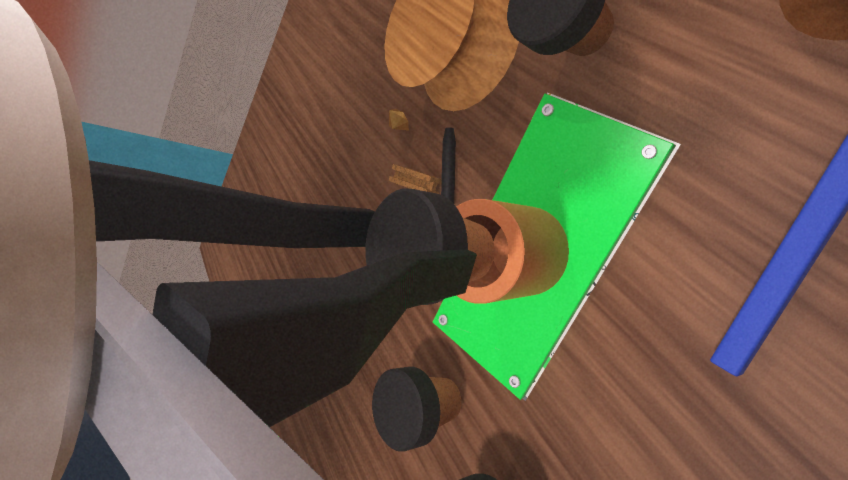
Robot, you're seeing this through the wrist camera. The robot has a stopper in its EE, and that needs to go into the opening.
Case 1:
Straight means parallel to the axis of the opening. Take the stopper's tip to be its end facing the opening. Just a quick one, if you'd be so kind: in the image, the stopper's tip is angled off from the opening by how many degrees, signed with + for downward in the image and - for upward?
+3°
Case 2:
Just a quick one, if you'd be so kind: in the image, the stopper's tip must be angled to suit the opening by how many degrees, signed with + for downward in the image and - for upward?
-3°
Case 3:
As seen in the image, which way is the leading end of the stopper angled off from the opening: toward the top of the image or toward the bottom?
bottom
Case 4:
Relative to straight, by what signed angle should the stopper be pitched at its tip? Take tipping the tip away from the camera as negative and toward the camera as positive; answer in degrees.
-7°
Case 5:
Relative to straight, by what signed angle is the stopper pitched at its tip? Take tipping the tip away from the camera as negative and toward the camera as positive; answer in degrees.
+7°
